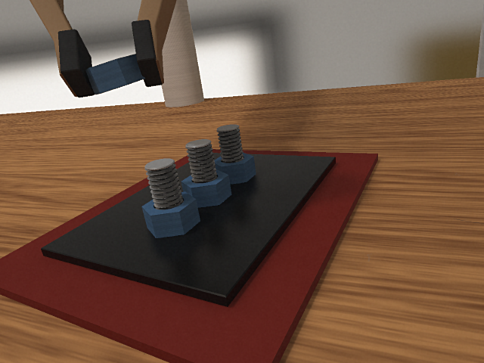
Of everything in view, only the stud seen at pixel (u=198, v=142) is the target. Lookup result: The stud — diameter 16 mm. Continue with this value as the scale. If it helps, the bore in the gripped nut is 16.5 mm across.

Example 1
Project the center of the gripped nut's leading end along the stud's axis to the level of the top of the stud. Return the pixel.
(136, 151)

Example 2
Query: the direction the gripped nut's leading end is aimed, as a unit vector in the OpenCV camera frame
[0.29, 0.89, 0.35]

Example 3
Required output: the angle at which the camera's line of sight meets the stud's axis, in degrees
75.7

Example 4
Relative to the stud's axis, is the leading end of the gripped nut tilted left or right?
right

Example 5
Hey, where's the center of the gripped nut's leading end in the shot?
(120, 87)

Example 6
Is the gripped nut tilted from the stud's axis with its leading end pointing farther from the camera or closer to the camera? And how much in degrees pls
2.4° closer

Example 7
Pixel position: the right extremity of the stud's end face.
(210, 140)

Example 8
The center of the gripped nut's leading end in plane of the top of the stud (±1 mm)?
no

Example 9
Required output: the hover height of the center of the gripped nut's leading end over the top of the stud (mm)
37.6

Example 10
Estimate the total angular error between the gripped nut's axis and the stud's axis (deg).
9.3

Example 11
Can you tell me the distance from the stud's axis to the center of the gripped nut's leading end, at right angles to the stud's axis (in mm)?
36.7
